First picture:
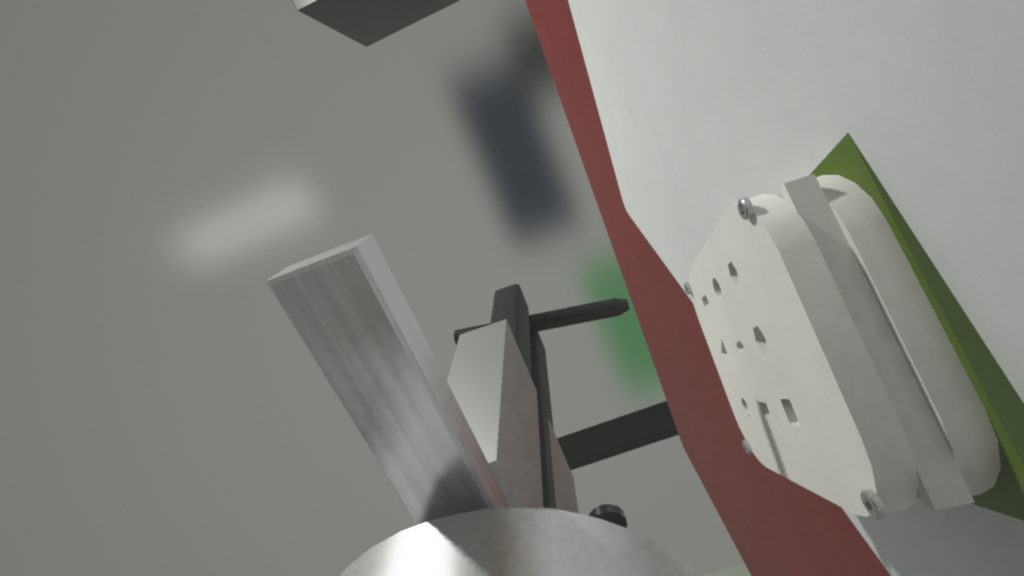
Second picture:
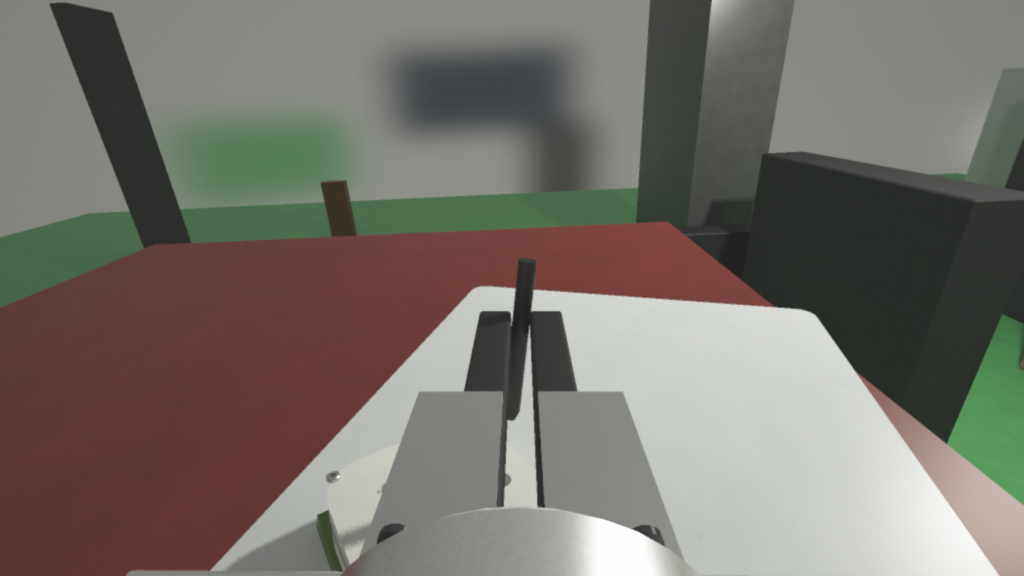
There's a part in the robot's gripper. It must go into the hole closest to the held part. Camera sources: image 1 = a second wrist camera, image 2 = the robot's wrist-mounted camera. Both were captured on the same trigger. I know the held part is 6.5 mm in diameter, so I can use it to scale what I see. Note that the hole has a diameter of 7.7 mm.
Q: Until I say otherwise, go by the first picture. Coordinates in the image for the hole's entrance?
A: (717, 288)
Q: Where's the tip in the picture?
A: (628, 304)
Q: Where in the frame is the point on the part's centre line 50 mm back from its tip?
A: (492, 331)
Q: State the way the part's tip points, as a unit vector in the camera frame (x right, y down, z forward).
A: [0.96, -0.21, -0.17]
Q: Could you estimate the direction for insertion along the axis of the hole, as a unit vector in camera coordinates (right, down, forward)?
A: [0.94, -0.29, -0.15]
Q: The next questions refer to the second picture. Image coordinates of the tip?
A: (510, 418)
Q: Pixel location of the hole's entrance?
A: (502, 479)
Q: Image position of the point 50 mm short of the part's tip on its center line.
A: (523, 298)
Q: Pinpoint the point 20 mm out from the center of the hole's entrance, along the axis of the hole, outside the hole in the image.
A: (502, 440)
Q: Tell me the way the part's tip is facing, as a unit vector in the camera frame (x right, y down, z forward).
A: [-0.09, 0.95, 0.30]
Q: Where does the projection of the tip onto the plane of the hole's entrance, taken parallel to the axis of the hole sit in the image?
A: (509, 477)
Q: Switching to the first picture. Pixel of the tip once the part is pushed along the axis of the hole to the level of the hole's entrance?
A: (714, 279)
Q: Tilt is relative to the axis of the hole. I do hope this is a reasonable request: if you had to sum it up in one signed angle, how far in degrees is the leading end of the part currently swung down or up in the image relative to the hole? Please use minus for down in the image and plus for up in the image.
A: -5°
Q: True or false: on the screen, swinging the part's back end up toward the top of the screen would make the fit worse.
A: True
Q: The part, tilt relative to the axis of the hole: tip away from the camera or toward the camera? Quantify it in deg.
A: toward, 1°
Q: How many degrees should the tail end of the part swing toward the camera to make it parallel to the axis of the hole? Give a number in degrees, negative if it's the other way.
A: +1
